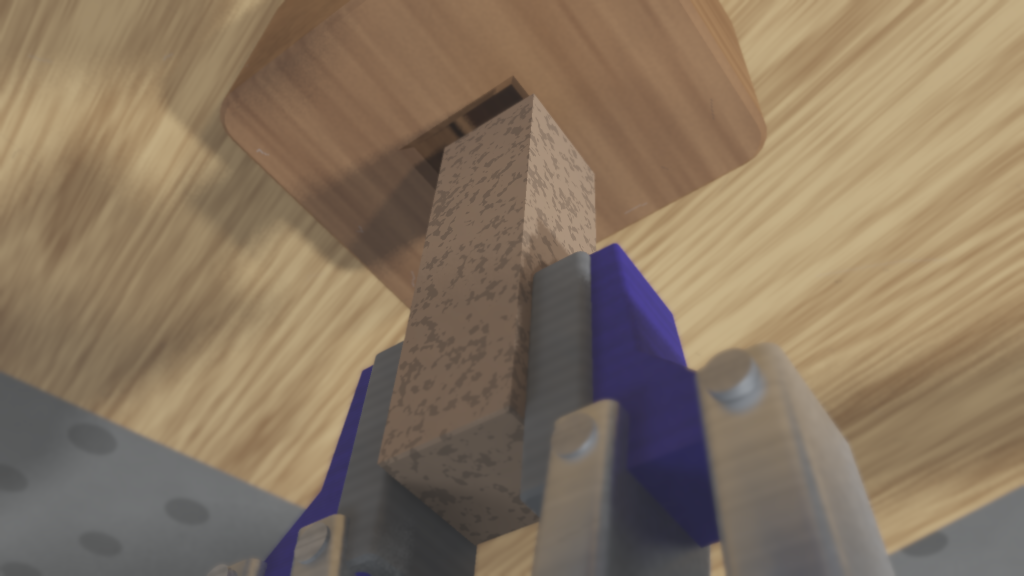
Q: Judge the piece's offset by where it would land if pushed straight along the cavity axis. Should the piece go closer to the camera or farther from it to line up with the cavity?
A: Farther
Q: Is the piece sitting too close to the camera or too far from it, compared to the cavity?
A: Too close
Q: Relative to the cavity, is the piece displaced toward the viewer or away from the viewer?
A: Toward the viewer
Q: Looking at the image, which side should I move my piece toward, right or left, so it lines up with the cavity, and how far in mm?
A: Left, 3.6 mm
